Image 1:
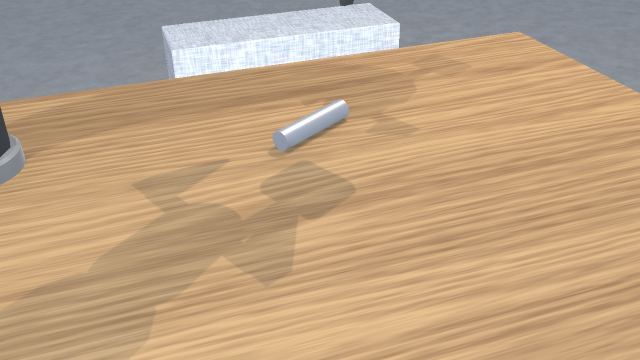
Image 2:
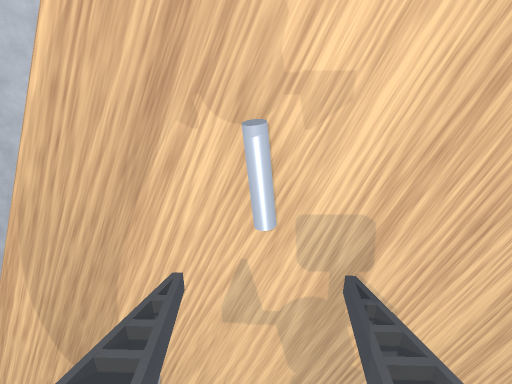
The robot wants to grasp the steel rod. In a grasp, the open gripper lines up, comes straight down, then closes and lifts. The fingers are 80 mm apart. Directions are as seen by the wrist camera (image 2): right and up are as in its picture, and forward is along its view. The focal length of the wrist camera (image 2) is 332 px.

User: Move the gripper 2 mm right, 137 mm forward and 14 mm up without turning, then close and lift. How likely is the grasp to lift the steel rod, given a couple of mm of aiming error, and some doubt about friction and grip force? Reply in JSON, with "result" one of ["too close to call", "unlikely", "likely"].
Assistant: {"result": "too close to call"}

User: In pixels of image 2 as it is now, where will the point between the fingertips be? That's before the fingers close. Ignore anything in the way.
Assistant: (262, 225)

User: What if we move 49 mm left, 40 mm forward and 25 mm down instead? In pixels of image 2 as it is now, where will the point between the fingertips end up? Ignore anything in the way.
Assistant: (183, 305)

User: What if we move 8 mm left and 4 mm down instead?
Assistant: (246, 289)
